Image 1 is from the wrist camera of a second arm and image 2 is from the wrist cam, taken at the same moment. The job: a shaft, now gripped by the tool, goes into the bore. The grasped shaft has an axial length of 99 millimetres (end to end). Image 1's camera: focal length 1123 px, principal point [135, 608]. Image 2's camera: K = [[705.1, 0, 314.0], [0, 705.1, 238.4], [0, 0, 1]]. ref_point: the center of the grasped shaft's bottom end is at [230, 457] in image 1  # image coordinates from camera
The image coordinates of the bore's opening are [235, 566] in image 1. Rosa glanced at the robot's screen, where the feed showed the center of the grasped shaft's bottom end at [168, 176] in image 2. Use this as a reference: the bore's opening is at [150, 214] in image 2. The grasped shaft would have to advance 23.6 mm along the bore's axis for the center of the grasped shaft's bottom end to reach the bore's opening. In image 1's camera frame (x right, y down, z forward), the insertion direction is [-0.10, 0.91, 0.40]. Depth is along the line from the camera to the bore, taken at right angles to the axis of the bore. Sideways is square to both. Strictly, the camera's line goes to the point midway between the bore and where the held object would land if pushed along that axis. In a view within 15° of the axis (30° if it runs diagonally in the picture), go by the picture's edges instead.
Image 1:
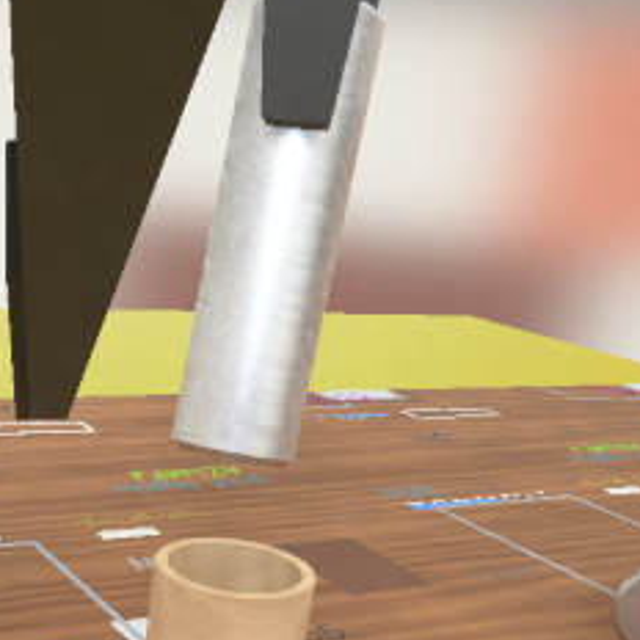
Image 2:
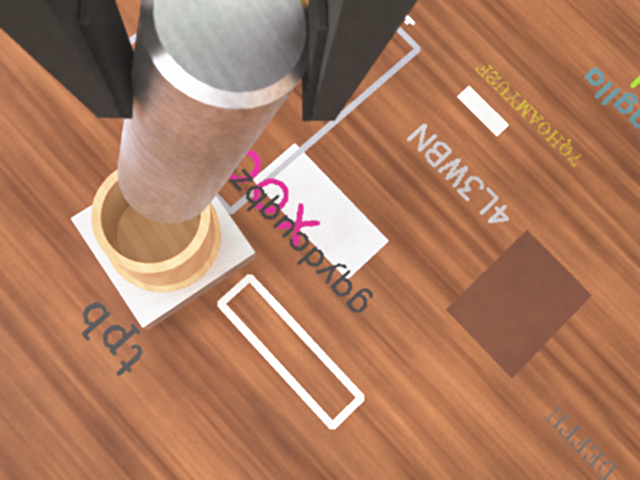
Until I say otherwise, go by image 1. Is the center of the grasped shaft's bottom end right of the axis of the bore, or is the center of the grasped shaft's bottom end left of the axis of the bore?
left

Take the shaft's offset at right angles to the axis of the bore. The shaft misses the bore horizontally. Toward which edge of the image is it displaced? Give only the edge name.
left

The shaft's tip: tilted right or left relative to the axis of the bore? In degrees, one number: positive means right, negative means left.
-4

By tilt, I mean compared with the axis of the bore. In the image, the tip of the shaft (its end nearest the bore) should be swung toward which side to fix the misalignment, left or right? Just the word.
right

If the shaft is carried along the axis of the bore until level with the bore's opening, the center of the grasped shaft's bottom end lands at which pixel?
[217, 550]

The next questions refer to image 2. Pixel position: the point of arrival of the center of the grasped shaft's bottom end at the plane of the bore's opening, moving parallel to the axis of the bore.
[177, 197]

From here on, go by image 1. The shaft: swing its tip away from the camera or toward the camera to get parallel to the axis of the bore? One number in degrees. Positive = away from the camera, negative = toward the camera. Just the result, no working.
13

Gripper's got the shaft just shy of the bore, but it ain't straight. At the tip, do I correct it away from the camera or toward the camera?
Away

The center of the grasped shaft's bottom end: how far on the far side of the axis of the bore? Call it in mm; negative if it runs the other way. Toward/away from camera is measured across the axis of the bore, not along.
9

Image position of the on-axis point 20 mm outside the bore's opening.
[246, 485]

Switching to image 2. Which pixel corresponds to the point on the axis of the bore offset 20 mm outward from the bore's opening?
[141, 198]

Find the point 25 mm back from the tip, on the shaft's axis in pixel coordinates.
[178, 151]
